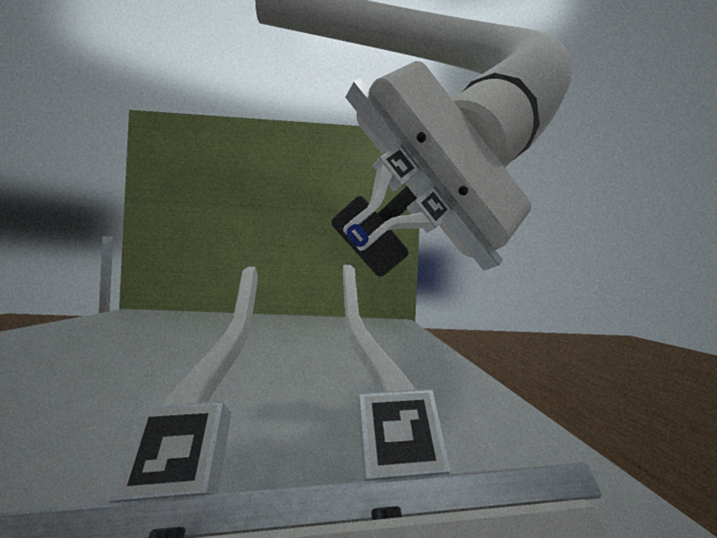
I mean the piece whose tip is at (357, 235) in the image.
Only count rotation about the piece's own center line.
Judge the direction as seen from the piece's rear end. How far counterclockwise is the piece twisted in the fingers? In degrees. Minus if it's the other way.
0
